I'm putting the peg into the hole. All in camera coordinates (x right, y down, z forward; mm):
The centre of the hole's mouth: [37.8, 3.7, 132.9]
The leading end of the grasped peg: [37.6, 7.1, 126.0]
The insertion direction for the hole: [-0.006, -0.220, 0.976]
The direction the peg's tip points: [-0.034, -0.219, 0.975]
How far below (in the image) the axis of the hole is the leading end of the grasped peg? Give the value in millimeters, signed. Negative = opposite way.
+2
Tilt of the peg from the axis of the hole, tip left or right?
left
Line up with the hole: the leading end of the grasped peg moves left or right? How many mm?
0 mm
